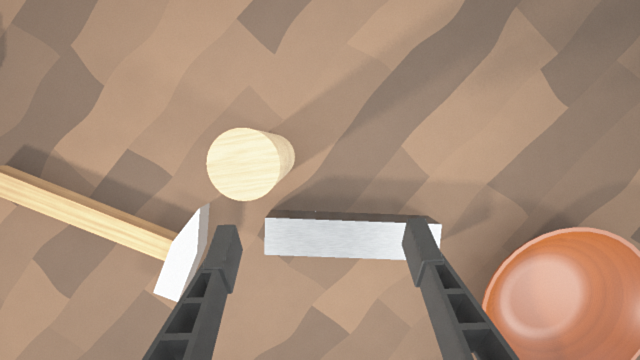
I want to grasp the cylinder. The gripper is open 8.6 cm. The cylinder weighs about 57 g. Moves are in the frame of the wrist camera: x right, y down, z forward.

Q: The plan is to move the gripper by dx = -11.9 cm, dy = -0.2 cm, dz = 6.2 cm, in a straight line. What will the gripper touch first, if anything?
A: Nothing

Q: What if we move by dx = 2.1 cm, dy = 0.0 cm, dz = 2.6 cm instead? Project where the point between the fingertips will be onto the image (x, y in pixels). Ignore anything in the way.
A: (355, 226)

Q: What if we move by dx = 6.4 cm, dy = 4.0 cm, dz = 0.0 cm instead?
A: (443, 310)
